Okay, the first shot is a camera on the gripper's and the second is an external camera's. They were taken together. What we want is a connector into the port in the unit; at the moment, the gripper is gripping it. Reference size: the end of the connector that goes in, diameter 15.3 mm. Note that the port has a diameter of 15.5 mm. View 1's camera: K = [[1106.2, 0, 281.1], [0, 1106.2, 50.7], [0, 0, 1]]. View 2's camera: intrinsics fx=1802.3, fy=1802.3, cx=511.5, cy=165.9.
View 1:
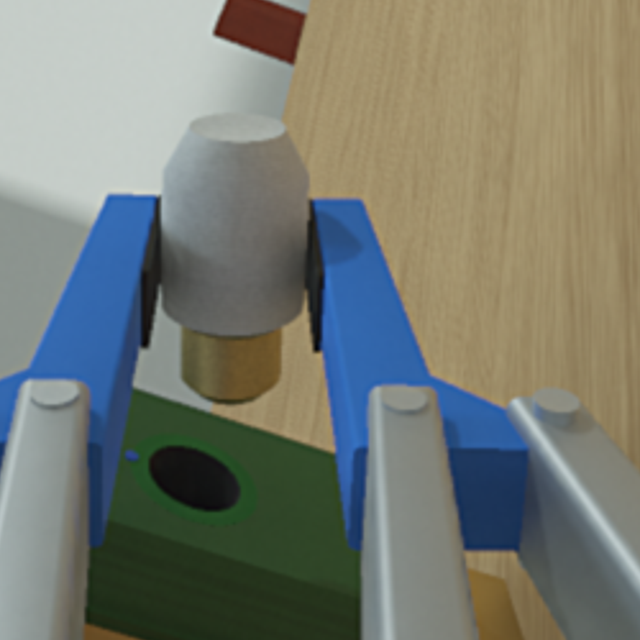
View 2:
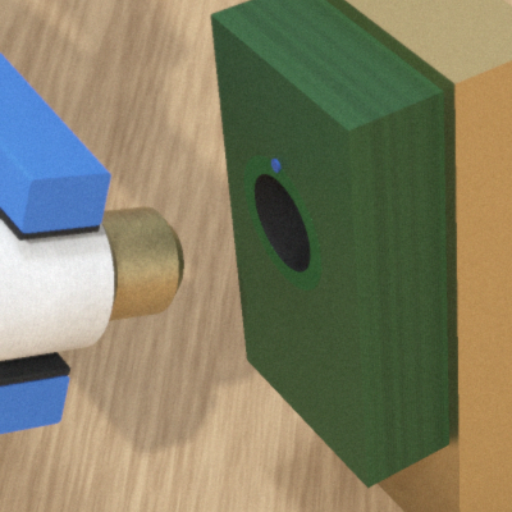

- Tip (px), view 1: [230, 386]
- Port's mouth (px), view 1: [194, 477]
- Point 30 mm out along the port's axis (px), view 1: [262, 313]
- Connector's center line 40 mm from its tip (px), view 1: [237, 134]
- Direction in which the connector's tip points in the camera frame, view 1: [-0.04, 0.97, 0.23]
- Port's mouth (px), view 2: [282, 223]
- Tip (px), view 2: [164, 258]
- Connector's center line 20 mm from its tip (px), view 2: [34, 274]
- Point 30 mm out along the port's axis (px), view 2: [95, 304]
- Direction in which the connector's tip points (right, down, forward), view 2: [0.74, -0.08, 0.66]
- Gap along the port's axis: 18 mm
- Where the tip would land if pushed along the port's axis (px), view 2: [273, 211]
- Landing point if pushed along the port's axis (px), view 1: [189, 485]

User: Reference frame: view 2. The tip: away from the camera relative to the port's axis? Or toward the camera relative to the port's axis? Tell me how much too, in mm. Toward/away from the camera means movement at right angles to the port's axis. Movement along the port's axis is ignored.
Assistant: Away, 1 mm

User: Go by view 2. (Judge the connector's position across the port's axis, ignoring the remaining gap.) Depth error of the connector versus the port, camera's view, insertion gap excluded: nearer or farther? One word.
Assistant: farther

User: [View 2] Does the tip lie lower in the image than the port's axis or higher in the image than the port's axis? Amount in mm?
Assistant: Higher, 2 mm

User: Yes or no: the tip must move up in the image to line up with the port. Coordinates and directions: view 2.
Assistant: No

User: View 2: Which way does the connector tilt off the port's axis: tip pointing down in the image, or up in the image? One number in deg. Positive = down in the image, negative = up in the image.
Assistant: +14.0

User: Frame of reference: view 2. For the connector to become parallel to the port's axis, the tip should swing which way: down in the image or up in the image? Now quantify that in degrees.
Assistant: Up, 14.0°

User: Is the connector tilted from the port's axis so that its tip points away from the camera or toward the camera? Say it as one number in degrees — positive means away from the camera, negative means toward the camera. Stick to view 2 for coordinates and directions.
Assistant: +13.1

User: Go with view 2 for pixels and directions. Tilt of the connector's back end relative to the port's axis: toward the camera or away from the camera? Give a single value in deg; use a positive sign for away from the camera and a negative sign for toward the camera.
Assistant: -13.1

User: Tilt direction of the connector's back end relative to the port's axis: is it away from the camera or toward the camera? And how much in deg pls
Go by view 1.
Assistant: Toward, 3.5°

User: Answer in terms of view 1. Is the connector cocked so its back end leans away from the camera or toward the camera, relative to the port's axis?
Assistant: Toward
